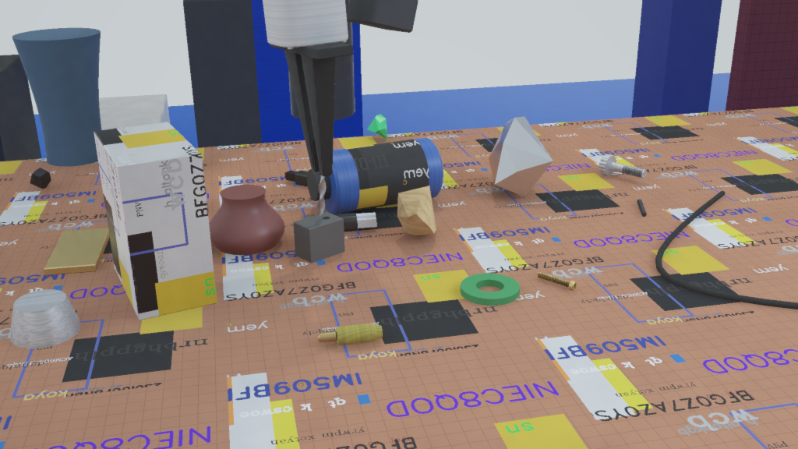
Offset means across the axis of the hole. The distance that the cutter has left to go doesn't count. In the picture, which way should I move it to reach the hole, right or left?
right
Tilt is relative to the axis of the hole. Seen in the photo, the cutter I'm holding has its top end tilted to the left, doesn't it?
No
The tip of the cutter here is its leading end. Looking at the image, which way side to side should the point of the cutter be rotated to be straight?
Right
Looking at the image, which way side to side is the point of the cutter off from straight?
Left
